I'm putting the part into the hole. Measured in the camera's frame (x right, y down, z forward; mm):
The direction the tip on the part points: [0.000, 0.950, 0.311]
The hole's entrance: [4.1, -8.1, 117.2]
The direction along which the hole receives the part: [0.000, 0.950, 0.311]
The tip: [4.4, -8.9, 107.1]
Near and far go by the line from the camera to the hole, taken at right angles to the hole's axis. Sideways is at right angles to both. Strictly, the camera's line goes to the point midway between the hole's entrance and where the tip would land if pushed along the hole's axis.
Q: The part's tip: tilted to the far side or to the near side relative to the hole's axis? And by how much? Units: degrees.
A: 0 degrees
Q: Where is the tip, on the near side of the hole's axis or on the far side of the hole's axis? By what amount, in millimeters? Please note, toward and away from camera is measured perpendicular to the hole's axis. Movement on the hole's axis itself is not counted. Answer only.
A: 9.3 mm to the near side
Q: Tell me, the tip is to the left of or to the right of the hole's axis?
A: Right
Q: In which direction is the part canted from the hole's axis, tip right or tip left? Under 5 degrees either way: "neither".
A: neither
